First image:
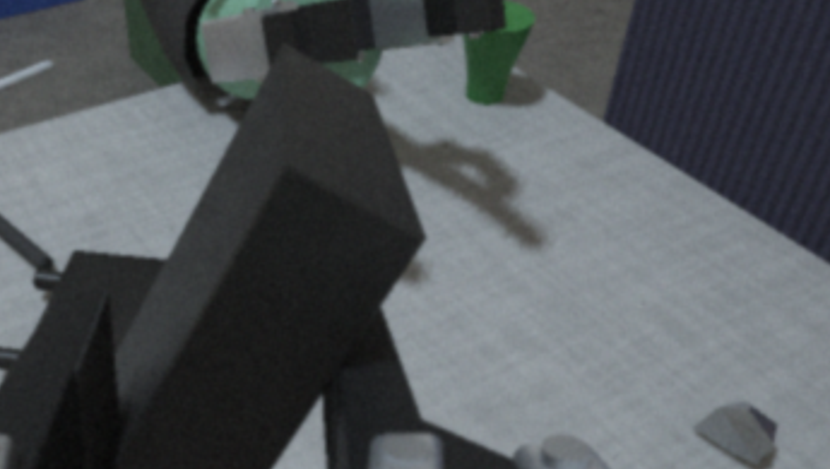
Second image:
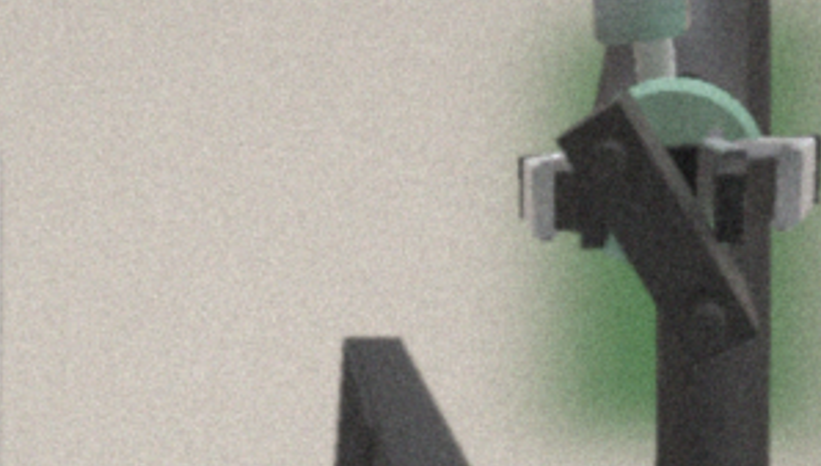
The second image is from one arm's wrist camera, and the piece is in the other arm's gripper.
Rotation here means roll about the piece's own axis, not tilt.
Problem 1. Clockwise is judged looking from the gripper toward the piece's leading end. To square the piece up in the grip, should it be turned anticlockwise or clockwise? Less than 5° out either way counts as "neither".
Anticlockwise
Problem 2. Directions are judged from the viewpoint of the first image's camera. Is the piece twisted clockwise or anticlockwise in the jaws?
Clockwise
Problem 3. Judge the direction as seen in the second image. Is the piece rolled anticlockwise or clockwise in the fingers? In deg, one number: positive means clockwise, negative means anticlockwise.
-29.0
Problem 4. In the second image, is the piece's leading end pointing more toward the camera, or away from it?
Toward
